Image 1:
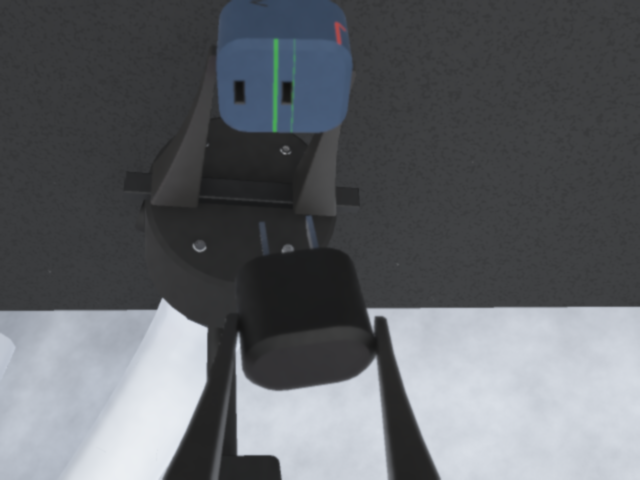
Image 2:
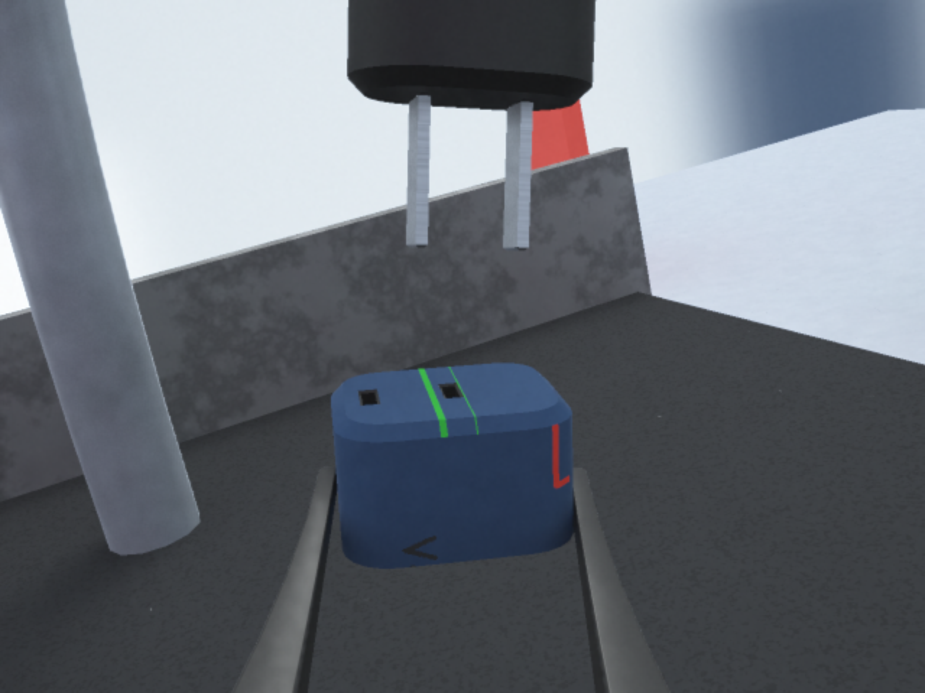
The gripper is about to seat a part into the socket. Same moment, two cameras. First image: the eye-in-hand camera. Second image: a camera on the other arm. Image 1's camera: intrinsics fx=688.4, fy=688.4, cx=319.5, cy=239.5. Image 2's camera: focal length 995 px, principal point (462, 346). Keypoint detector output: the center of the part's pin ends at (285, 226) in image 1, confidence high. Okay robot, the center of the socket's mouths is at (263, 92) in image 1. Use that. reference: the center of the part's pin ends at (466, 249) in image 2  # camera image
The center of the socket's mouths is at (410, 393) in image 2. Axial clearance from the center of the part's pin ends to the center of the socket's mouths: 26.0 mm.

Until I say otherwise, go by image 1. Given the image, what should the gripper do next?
Tilt the part's rear end 5° left and 9° to the far side, pivoting on its tip. Twist it 5° clockwise, as seen from its rear end. Shift the part 5.2 mm left and 25.0 mm to the near side. Then push it straight in.
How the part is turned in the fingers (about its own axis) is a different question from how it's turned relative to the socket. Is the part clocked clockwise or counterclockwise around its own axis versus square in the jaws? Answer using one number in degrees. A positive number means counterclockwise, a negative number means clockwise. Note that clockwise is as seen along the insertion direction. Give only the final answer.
4
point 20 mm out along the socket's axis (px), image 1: (263, 143)
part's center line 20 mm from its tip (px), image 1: (295, 277)
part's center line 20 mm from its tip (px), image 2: (470, 85)
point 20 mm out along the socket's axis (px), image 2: (403, 266)
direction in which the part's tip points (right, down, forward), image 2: [-0.02, 1.00, 0.09]
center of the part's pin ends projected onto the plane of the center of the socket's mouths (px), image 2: (474, 445)
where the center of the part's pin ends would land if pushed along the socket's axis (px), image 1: (283, 161)
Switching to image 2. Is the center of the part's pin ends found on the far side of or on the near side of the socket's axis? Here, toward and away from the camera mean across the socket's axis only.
near side
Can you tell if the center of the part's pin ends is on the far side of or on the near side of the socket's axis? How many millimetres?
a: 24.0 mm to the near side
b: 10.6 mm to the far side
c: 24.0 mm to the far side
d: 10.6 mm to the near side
a
